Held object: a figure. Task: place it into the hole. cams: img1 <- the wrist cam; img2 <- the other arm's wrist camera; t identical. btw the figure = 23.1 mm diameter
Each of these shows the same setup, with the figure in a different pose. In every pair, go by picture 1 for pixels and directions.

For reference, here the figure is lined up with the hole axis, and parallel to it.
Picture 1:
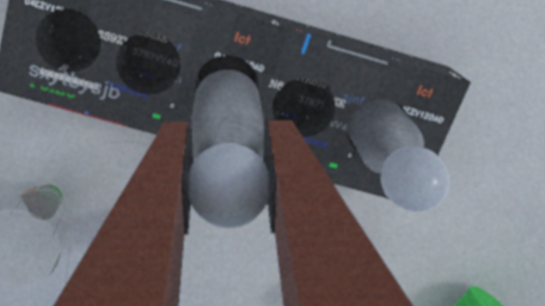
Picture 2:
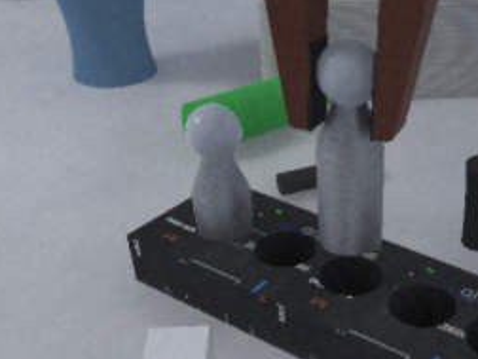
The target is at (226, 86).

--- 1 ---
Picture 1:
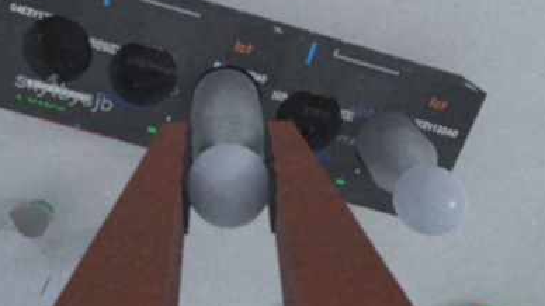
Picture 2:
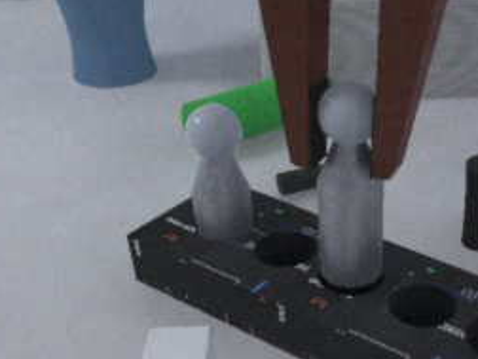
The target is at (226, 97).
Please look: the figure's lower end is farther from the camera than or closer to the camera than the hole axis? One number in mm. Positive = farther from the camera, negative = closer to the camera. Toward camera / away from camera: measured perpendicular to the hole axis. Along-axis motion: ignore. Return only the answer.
0
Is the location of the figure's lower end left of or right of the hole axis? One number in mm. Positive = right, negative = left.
0
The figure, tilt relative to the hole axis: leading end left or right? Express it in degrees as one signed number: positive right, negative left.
0
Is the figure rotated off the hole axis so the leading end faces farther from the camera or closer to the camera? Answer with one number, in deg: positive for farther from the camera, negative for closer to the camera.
-1
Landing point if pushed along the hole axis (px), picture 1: (225, 96)

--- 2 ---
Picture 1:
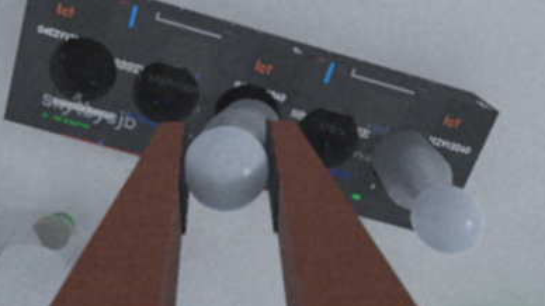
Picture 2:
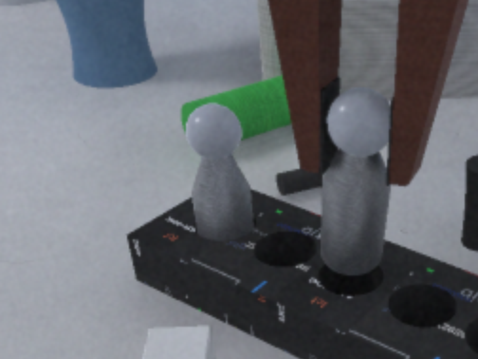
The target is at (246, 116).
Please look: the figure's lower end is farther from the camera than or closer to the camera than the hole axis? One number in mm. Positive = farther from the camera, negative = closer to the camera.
+2
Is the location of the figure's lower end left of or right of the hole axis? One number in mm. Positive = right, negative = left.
0
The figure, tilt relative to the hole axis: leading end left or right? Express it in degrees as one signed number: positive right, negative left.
+6
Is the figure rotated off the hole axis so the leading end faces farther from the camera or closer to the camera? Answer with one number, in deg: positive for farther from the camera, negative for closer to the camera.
+15
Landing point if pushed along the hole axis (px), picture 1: (247, 121)

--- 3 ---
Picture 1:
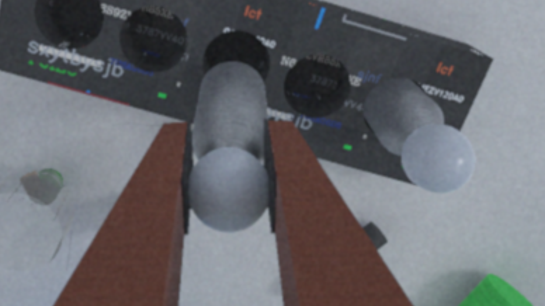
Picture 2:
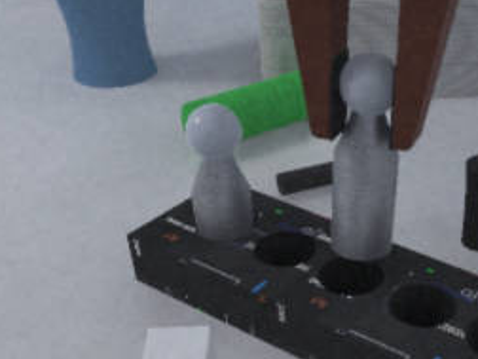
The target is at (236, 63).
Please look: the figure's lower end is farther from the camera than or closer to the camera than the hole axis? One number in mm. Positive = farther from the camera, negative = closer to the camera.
+8
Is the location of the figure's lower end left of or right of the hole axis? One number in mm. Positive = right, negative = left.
-2
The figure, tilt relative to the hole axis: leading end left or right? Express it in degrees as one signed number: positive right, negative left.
+2
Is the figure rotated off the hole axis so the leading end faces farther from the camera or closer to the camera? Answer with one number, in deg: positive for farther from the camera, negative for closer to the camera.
-3
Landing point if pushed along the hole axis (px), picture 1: (232, 83)

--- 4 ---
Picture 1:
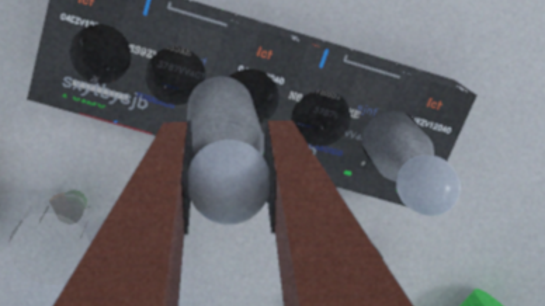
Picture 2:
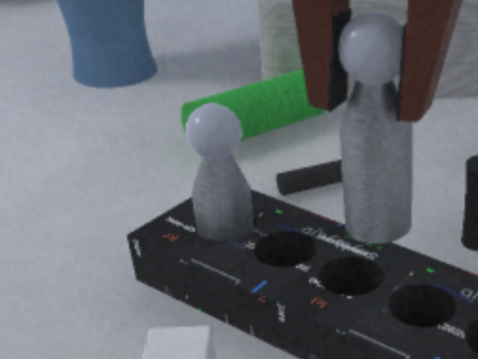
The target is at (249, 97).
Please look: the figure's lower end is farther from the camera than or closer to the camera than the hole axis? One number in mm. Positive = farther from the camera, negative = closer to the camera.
-7
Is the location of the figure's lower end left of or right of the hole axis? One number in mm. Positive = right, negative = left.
-11
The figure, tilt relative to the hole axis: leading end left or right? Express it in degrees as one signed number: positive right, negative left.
-2
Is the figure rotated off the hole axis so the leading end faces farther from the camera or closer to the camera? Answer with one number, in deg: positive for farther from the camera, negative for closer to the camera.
+2
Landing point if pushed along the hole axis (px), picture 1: (219, 84)

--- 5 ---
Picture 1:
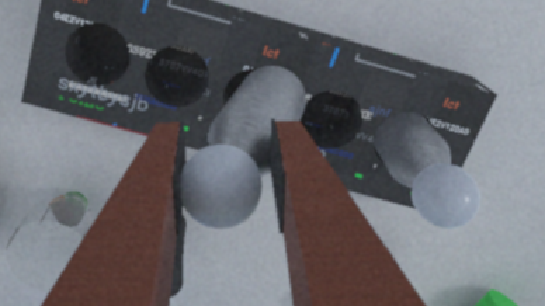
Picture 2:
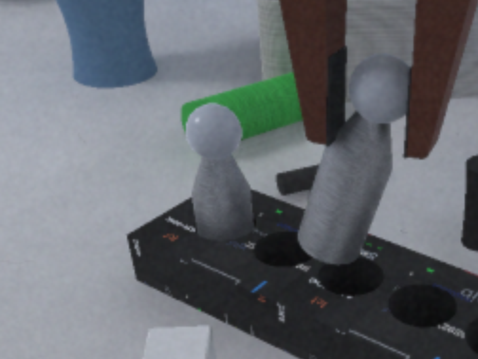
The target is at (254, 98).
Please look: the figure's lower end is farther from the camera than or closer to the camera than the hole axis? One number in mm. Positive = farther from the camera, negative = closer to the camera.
-7
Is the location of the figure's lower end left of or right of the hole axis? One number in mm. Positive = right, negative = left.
+7
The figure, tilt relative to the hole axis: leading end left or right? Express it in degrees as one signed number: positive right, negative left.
+17
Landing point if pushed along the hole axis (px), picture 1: (269, 79)
